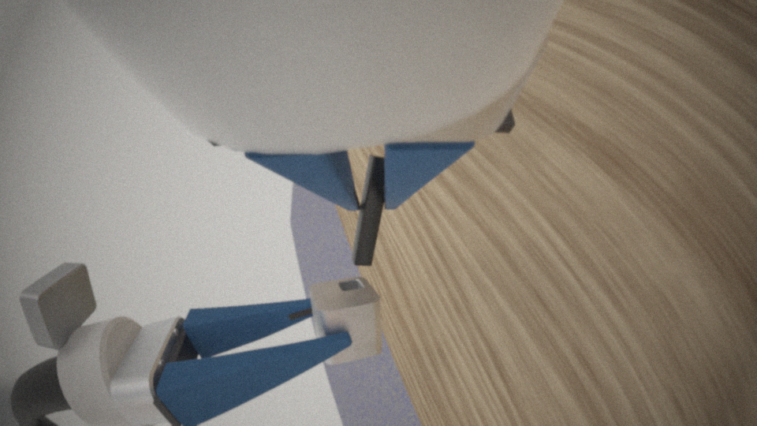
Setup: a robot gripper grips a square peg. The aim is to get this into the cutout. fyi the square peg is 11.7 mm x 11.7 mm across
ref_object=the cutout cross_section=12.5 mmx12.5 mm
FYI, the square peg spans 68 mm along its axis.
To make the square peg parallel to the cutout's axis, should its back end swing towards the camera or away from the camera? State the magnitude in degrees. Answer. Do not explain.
Away, 4.9°

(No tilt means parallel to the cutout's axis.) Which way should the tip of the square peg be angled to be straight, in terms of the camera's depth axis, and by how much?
Toward the camera, 4.9°

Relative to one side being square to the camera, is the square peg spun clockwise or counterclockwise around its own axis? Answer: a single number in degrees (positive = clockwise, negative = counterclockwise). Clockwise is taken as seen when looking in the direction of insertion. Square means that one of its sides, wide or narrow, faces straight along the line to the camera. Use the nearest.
-17.6

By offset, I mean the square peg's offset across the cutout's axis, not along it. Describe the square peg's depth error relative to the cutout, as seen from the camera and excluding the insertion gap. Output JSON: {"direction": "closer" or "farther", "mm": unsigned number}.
{"direction": "farther", "mm": 19.0}

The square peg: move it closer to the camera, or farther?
Closer

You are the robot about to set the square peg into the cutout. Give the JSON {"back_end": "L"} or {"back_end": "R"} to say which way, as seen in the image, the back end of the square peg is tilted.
{"back_end": "R"}

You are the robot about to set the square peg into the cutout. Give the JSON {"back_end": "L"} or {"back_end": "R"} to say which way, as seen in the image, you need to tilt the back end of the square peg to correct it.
{"back_end": "L"}

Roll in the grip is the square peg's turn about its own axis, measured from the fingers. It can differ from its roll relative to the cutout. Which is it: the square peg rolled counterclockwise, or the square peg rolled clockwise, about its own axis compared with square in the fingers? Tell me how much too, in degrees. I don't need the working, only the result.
Counterclockwise, 16.9°

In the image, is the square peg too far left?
No

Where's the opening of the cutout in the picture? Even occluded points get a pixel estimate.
(350, 284)

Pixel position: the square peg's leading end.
(361, 262)

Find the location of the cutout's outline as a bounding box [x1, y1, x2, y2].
[338, 279, 363, 291]

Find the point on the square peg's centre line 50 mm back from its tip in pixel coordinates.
(375, 186)

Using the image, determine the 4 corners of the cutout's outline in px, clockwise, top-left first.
(338, 282), (357, 279), (363, 287), (342, 291)

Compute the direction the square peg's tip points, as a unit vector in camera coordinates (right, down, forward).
[-0.18, 0.95, 0.26]

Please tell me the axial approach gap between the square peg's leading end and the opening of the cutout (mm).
6.8 mm

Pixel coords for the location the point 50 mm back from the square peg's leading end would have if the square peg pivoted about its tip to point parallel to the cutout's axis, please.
(357, 184)

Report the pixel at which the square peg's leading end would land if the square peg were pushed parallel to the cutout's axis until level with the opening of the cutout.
(361, 271)
